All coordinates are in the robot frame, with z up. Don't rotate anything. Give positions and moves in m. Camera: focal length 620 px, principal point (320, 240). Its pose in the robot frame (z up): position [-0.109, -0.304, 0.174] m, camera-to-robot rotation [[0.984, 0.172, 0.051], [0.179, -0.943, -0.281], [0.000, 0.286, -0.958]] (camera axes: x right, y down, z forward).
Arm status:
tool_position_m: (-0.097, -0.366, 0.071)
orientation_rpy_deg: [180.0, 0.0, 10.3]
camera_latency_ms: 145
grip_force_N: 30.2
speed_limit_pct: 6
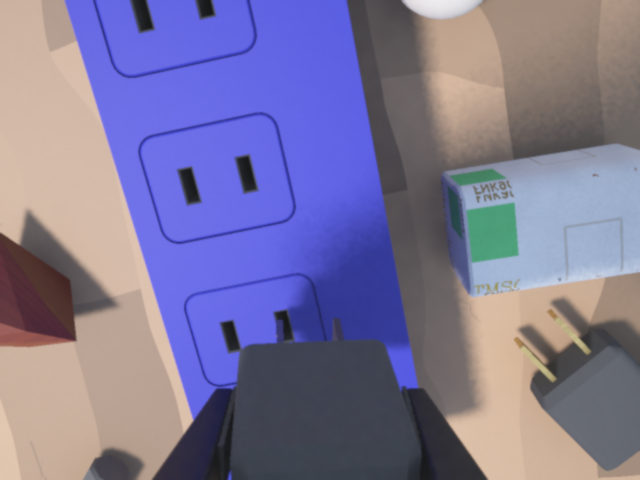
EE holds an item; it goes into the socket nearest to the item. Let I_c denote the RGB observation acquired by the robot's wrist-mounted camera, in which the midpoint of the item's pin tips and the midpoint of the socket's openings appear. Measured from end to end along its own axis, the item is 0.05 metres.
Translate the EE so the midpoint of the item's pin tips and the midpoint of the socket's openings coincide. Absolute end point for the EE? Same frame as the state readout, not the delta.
(-0.108, -0.370, 0.067)
